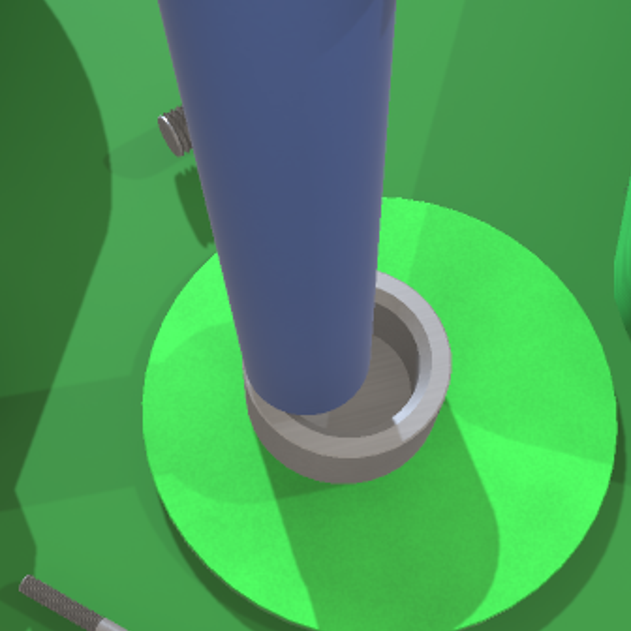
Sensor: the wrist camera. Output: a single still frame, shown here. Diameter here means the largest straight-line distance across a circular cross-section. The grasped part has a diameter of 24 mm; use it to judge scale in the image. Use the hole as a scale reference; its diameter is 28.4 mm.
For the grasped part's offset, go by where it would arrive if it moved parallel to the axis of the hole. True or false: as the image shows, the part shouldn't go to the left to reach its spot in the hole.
True

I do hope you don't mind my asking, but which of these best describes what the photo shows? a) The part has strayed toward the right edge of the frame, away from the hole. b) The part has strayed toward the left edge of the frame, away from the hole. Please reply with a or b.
b

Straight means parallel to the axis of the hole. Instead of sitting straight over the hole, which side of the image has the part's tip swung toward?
Right

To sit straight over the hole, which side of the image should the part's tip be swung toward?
Left

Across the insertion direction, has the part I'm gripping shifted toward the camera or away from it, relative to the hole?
It has shifted toward the camera.
